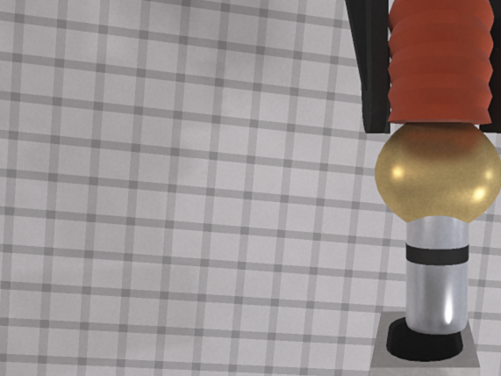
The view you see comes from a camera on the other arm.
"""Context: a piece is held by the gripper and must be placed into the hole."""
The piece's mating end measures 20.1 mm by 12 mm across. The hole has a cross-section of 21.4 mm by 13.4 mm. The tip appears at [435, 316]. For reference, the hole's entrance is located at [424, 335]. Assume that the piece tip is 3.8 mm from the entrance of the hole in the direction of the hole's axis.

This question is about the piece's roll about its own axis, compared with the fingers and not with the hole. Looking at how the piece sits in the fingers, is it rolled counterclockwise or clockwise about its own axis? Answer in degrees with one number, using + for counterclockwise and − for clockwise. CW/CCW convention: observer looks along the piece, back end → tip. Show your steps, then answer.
Across its tip, its midline runs from [407, 316] to [464, 316]
Square in the fingers, that would run from [408, 318] to [462, 314]
So it's rolled about 16° clockwise
So: -16
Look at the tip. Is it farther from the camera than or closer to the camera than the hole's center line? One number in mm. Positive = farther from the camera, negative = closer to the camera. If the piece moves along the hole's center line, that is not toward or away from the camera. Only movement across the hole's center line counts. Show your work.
Tip at [435, 316], hole at [424, 335]
Gap along the axis ≈ 3.8 mm
Pushed straight in, it lands at [435, 334]
Its miss has a component of 1.5 px farther from the camera
Scale that way ≈ 1.98 px/mm
Offset = 1.5 / 1.98 = 0.8 mm
So: 0.8
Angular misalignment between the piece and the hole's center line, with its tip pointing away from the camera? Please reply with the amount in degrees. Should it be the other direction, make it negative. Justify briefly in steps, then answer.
If it were straight, the piece would be seen about 69° from end-on
It's seen about 70° from end-on
Its back end leans 70 - 69 = 1° farther from the camera, so its tip points closer to the camera
So: -1
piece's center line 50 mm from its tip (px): [439, 66]
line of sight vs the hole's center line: 67 deg
